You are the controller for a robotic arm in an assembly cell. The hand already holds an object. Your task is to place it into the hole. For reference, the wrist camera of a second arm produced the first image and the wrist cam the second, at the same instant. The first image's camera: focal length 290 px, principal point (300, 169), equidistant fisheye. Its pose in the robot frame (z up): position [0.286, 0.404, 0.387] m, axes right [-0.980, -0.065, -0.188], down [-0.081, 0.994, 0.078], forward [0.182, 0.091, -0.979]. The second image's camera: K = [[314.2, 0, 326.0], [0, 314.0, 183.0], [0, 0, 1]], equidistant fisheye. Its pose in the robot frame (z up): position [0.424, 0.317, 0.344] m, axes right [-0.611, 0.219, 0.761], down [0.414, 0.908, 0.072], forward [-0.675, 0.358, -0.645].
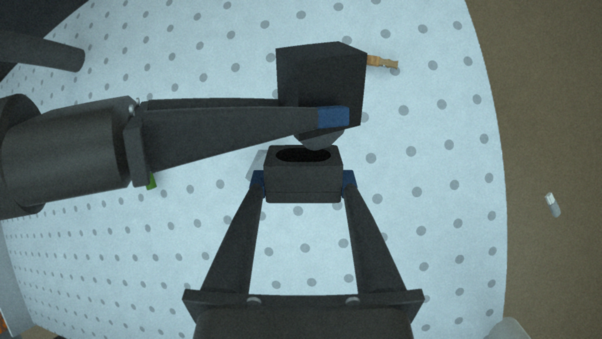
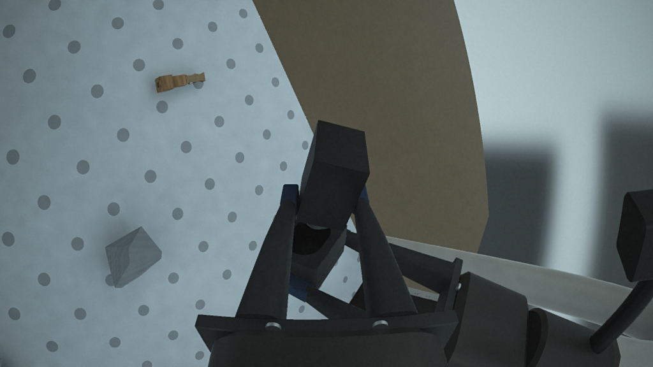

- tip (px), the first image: (318, 143)
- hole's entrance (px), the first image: (303, 154)
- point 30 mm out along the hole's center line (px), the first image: (303, 105)
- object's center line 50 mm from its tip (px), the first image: (320, 61)
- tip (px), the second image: (315, 219)
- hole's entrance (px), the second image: (308, 235)
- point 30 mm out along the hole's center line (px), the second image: (309, 196)
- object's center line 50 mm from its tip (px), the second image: (338, 154)
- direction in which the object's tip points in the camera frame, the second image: [-0.26, 0.73, 0.63]
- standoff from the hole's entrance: 6.6 mm
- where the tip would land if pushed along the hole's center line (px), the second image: (314, 226)
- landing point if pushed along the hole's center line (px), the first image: (318, 154)
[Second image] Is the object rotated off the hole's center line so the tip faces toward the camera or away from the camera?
away
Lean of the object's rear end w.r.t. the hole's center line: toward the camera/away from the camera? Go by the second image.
toward
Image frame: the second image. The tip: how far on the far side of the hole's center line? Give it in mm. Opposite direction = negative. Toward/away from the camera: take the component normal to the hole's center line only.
+8.3
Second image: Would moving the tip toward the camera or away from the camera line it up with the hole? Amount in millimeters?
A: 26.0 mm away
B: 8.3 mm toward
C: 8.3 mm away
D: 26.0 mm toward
B
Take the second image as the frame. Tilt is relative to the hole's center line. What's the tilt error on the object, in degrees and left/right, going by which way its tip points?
11° left
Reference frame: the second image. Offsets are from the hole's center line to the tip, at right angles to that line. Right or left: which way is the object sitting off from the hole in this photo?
right
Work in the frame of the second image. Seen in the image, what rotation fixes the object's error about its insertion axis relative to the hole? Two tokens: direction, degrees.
clockwise 26
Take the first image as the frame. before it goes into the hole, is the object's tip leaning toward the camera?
no
